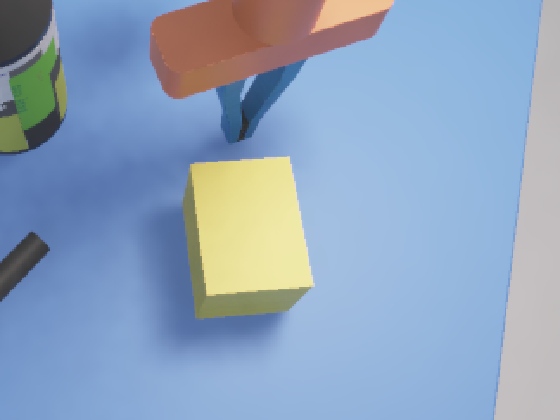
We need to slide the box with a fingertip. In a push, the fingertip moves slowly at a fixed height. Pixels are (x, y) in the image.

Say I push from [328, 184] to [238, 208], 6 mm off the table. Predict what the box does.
It slides, and turns counterclockwise by about 40° (seen from above).
